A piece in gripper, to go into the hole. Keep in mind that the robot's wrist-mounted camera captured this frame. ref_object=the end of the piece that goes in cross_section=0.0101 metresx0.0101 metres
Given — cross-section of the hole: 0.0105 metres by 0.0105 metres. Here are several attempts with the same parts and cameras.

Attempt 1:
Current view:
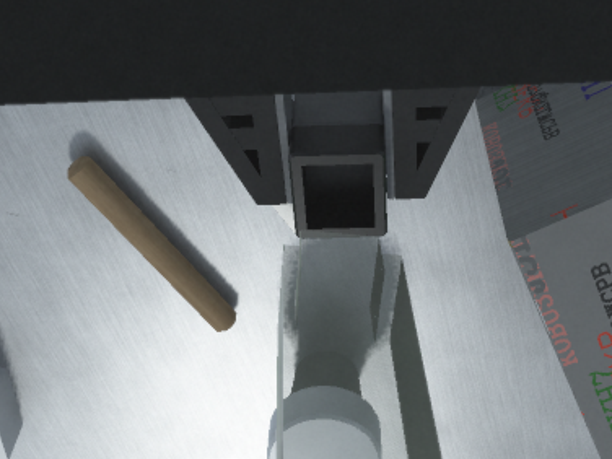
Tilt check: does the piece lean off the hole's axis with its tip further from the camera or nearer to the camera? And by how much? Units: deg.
Further, 7.2°
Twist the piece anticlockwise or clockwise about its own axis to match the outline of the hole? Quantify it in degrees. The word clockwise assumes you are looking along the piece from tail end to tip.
Anticlockwise, 9.0°
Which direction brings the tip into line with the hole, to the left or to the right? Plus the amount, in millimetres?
0 mm
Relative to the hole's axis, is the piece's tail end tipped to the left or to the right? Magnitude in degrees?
Right, 2.8°

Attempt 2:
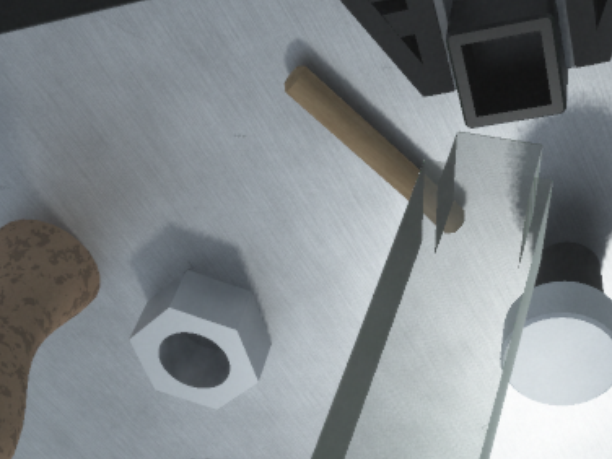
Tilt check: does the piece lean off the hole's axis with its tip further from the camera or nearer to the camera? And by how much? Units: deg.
Nearer, 2.8°
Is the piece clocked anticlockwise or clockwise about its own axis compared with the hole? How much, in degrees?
Clockwise, 15.5°
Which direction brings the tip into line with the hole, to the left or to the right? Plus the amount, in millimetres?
0 mm
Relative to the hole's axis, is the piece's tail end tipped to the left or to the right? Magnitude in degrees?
Left, 7.2°

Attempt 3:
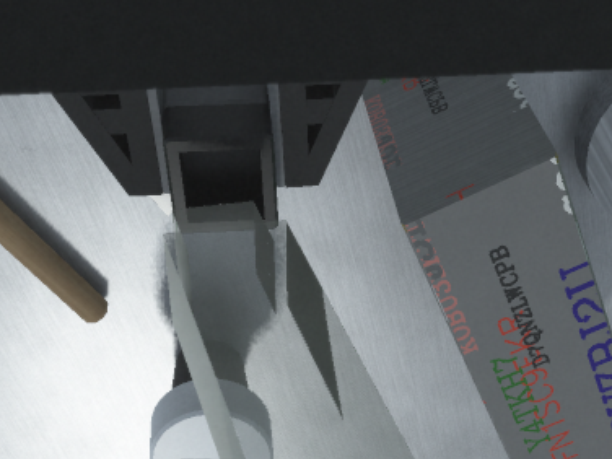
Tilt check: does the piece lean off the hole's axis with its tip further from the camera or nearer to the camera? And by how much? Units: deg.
Further, 3.9°
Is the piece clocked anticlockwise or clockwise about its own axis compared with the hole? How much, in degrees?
Clockwise, 2.5°
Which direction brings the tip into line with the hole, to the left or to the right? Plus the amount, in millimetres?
Right, 1 mm
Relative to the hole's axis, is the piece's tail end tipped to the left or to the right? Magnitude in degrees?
Right, 11.2°
